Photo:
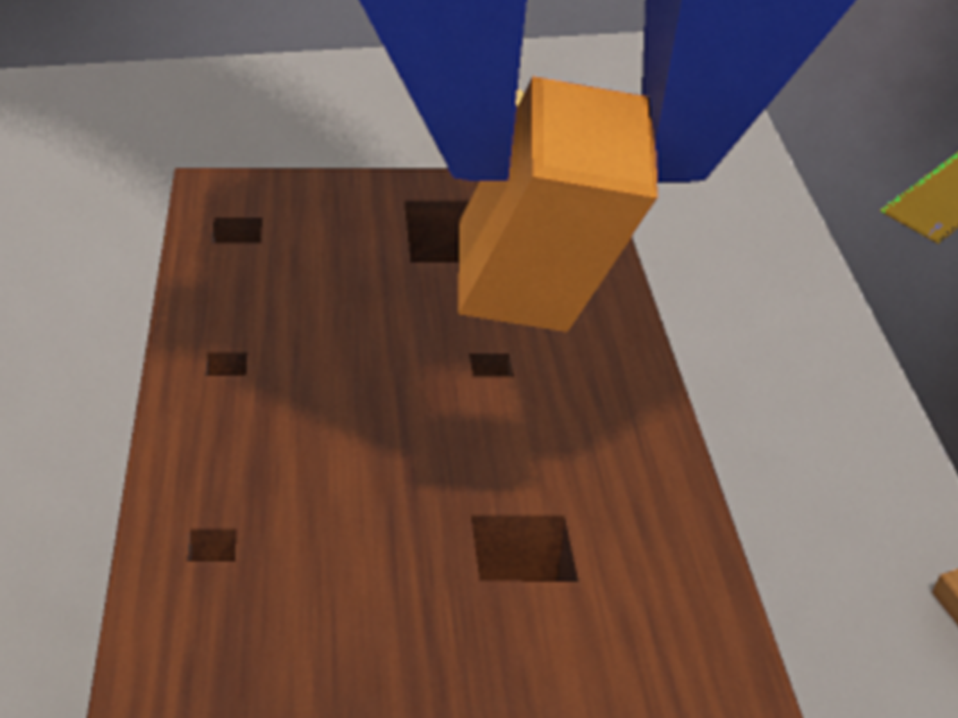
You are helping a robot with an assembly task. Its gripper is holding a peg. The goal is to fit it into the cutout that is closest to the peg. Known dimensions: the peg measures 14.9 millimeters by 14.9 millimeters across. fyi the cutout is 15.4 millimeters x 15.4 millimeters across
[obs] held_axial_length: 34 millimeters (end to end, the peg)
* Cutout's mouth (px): (523, 547)
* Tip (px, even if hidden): (510, 279)
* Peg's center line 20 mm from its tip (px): (557, 198)
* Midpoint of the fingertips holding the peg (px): (574, 171)
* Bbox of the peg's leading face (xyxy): [463, 232, 557, 327]
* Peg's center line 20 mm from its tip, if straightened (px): (520, 148)
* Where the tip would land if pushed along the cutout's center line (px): (486, 593)

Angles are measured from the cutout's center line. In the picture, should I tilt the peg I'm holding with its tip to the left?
No

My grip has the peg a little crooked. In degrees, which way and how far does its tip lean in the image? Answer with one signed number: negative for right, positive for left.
15°

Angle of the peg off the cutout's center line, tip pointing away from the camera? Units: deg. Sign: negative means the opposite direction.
25

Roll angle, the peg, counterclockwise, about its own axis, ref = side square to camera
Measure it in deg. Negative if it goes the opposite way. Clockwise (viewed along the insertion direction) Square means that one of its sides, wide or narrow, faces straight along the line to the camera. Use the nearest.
25

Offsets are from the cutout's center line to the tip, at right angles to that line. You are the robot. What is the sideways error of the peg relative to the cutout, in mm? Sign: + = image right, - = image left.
-5 mm

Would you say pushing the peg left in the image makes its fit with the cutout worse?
Yes

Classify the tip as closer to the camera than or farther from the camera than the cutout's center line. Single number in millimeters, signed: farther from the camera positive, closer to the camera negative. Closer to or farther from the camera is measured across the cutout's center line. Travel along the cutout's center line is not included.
-11

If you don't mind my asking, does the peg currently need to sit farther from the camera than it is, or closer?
farther
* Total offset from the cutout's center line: 12 mm
